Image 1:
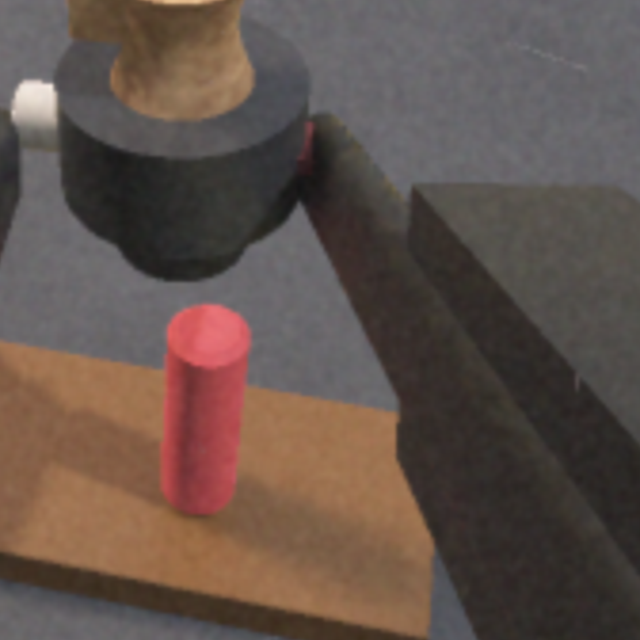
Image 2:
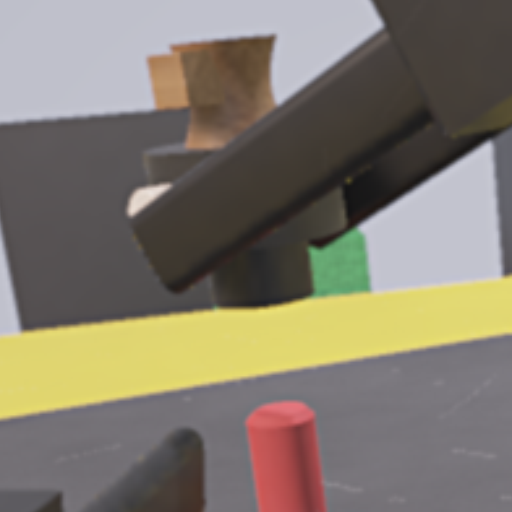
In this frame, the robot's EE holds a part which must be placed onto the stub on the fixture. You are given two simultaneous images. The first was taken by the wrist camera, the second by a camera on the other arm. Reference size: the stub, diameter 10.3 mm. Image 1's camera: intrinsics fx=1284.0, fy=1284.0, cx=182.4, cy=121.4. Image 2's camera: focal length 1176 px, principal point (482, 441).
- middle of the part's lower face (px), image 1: (182, 237)
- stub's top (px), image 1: (209, 328)
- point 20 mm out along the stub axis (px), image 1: (218, 208)
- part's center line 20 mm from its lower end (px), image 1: (182, 96)
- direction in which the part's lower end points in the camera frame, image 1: [0.00, 0.79, 0.61]
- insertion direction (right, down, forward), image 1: [-0.04, 0.79, 0.62]
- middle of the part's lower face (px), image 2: (265, 299)
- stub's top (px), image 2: (279, 409)
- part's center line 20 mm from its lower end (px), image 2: (242, 160)
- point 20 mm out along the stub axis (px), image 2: (262, 282)
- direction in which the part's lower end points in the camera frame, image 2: [0.10, 0.94, 0.32]
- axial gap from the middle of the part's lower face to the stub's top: 18.2 mm
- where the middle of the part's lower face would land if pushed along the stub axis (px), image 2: (281, 418)
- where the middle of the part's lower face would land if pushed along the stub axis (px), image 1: (176, 346)
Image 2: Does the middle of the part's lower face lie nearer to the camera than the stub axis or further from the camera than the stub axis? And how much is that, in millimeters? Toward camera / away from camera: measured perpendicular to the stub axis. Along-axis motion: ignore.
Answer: 5.1 mm nearer
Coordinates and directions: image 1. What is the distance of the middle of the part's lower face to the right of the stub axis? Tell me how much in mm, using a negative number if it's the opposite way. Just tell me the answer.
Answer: -3.9
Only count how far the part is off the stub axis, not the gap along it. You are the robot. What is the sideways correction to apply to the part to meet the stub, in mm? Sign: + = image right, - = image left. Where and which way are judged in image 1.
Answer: +3.9 mm
